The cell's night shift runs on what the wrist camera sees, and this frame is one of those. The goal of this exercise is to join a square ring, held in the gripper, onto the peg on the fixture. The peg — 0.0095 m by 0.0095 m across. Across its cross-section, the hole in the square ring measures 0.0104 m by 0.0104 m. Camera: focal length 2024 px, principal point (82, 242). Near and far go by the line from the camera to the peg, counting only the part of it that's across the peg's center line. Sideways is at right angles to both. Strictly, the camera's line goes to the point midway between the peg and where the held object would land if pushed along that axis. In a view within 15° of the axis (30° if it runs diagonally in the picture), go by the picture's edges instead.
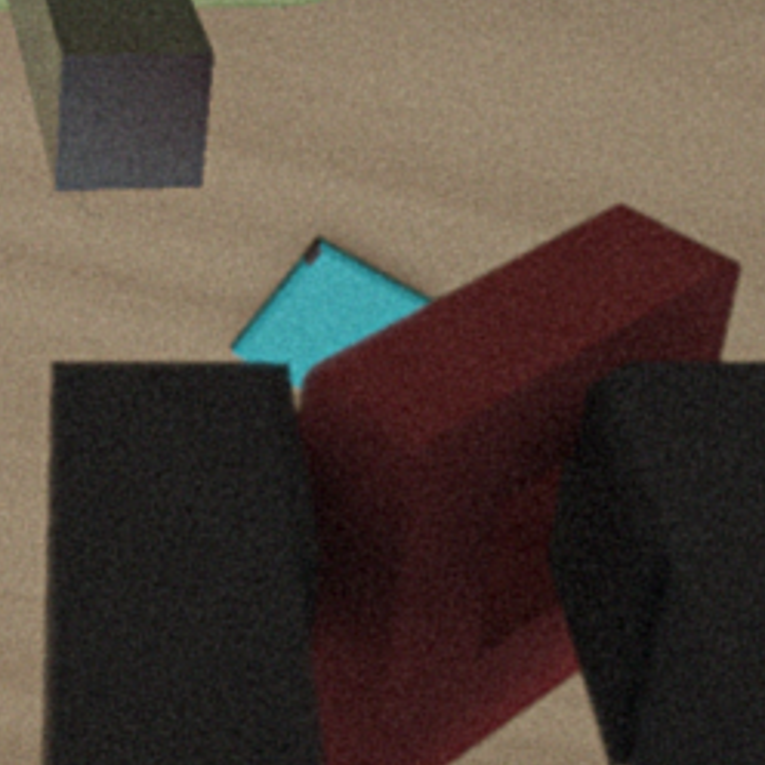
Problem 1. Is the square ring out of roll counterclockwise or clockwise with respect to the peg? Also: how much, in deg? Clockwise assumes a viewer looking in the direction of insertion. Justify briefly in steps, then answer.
Across its leading end, its midline runs from (421, 635) to (472, 275)
Matched to the peg, that would run from (414, 640) to (480, 271)
So it's rolled about 3° counterclockwise
Answer: 3 degrees counterclockwise

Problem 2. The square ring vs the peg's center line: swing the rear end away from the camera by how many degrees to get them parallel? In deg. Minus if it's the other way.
-14

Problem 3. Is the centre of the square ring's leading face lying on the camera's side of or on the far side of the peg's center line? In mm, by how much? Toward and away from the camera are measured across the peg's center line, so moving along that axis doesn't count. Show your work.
Leading end at (445, 466), peg at (133, 123)
Gap along the axis ≈ 28.6 mm
Pushed straight on, it lands at (318, 194)
Its miss has a component of 134.7 px away from the camera
Scale that way ≈ 13.54 px/mm
Offset = 134.7 / 13.54 = 9.9 mm
Answer: 9.9 mm to the far side

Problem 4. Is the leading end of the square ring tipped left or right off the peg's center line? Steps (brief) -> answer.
Leading end at (445, 466)
10 mm back along its center line: (599, 567)
If it were straight, that would be at (504, 593)
The difference has a component of 101.1 px right
At about 20.78 px/mm, that's 101.1 / 20.78 = 4.9 mm
Its rear end leans asin(4.9 / 10) = 29° that way, so its leading end points left
Answer: Left

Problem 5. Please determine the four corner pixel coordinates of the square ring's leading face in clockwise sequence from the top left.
(297, 367), (625, 193), (560, 543), (264, 739)

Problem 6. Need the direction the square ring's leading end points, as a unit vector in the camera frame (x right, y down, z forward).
[-0.64, -0.43, 0.64]

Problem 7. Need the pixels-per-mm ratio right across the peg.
16.2

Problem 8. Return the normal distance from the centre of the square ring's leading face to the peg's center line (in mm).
13.5
